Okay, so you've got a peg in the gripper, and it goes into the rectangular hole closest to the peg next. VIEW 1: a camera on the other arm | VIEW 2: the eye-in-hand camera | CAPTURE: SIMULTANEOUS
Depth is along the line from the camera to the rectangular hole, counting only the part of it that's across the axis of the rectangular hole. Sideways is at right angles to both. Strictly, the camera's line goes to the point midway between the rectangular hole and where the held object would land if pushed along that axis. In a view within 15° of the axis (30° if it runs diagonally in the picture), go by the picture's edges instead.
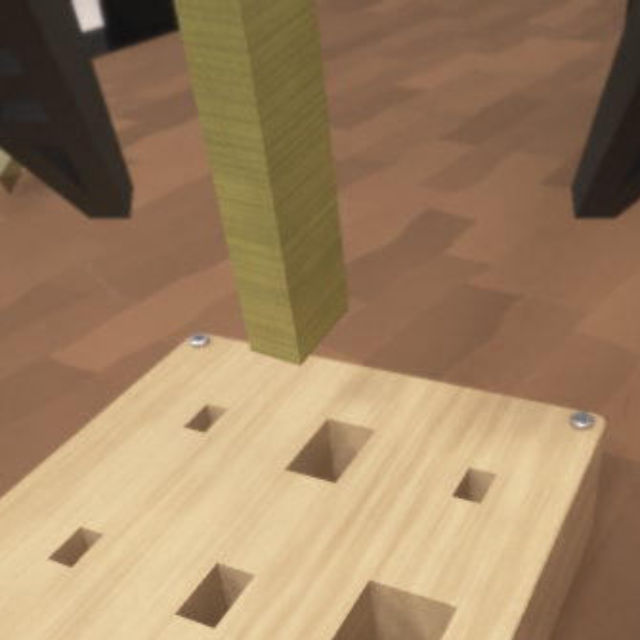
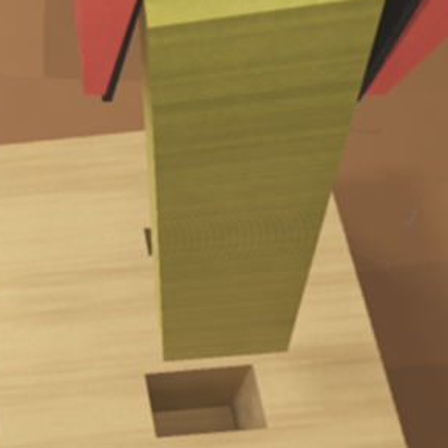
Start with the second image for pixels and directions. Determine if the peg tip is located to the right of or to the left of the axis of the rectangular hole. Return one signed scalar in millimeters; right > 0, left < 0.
-3.4

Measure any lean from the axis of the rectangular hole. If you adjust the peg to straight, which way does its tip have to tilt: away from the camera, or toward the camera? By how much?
Toward the camera, 7 degrees

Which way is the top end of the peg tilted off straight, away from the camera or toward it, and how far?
Toward the camera, 7 degrees

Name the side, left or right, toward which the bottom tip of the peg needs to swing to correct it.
left

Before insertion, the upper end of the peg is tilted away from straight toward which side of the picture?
Left

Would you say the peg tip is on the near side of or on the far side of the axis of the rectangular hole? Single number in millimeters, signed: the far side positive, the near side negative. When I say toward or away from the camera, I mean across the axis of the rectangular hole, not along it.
1.9

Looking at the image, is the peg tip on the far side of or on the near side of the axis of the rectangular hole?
Far side

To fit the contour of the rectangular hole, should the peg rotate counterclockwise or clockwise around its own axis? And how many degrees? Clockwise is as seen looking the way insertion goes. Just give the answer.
Counterclockwise, 3°

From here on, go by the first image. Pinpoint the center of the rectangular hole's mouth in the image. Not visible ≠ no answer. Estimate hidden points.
(331, 449)

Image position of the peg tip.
(300, 329)

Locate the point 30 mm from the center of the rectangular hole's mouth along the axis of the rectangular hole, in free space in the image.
(320, 343)

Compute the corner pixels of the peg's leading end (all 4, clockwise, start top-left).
(301, 295), (349, 308), (300, 366), (250, 350)

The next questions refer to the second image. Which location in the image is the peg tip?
(219, 323)

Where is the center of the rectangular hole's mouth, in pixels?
(204, 400)

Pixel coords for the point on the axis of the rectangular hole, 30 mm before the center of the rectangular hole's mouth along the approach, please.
(229, 347)

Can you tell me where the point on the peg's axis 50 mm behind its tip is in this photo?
(229, 212)

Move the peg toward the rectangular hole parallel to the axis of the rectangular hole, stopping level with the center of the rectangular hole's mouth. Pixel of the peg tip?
(192, 385)

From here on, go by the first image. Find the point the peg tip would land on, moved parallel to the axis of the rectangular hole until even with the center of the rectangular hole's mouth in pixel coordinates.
(315, 450)

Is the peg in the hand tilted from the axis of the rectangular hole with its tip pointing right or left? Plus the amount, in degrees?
Right, 2°

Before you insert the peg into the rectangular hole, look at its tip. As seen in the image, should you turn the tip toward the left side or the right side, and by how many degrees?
The left side, 2 degrees
